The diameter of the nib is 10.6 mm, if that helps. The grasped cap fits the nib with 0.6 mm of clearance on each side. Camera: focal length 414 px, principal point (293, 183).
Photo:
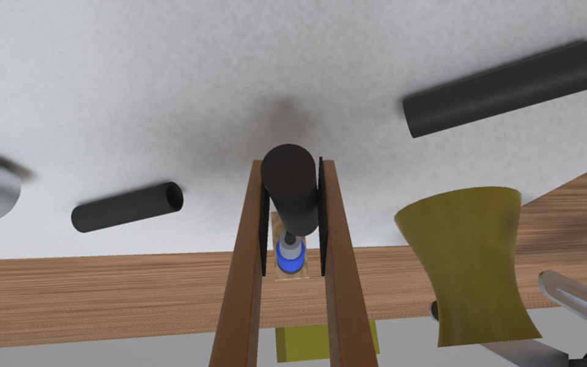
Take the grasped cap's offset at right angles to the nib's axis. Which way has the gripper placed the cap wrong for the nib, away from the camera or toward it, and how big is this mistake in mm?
Toward the camera, 1.0 mm.
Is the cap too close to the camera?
Yes.
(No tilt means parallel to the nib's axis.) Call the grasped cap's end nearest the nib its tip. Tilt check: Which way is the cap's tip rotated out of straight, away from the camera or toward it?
The tip is rotated 5° away from the camera.
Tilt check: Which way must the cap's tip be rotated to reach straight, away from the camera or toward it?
The tip must be rotated 5° toward the camera.
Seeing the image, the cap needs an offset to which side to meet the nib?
The left
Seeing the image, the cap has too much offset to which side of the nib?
The right
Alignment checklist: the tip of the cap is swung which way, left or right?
right
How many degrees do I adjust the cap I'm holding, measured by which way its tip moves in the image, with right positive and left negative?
-4°
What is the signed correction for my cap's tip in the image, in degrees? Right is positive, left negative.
-4°
